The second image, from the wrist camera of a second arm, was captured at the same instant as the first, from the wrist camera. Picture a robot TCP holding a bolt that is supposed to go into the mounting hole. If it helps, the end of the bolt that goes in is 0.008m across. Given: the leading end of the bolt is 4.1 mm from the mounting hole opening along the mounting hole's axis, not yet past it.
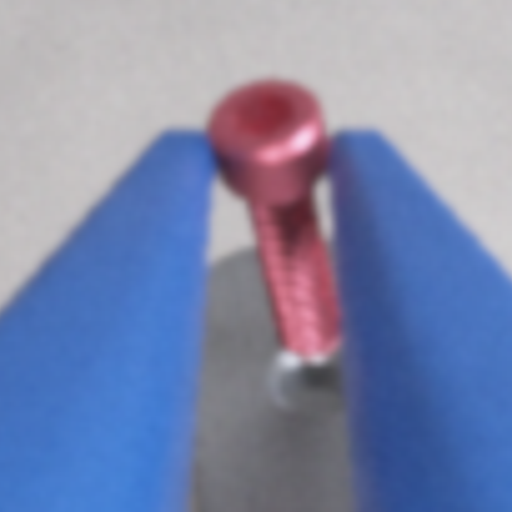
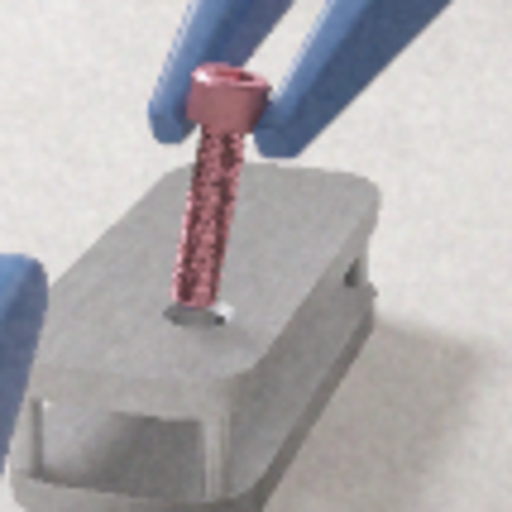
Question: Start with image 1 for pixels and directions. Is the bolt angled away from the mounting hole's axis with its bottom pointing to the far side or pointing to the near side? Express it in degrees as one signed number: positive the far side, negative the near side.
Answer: 7
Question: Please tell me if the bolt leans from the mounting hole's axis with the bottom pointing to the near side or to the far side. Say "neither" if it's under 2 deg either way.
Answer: far side
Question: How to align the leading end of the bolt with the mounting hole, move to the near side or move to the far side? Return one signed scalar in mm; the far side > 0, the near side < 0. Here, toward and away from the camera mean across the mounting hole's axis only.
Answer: -3.5
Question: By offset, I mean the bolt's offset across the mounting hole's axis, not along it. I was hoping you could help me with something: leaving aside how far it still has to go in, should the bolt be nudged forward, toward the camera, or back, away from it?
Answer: forward
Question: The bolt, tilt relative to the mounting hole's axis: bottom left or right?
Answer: right
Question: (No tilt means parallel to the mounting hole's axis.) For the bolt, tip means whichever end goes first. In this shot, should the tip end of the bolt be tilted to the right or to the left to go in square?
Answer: It should be tilted to the left.
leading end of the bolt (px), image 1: (309, 334)
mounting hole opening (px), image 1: (314, 379)
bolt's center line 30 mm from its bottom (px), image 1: (273, 163)
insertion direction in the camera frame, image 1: [0.00, 0.77, 0.63]
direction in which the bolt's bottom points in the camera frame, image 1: [0.15, 0.69, 0.71]
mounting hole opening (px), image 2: (198, 313)
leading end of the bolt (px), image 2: (193, 298)
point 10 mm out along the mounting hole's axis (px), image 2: (198, 256)
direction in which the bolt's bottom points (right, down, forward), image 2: [-0.19, 0.92, 0.35]
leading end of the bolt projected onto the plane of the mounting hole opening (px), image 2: (193, 322)
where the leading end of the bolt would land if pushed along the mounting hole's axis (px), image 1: (308, 358)
